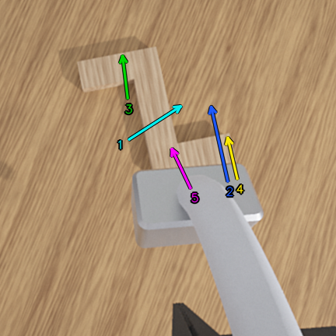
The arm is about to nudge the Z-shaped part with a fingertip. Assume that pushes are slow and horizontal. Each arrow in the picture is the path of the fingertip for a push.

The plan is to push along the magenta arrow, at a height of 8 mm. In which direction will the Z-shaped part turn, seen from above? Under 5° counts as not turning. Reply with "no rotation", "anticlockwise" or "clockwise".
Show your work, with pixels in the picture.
The push goes from (190, 188) to (171, 149).
In the picture, it goes mostly up.
The center of mass is at (154, 112).
The push's line passes through the center of mass.
Pushing up, through the center of mass, slides it with almost no turn.
Answer: no rotation
